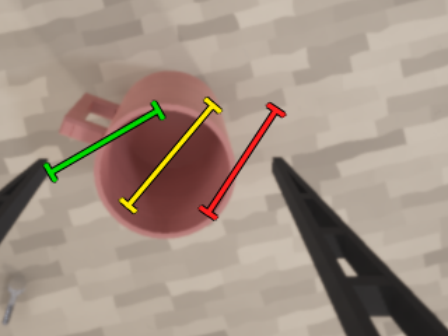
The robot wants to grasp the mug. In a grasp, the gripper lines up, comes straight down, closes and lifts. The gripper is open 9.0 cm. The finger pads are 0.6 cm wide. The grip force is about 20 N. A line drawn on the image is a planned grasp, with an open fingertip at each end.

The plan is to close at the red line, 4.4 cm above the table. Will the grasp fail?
Yes
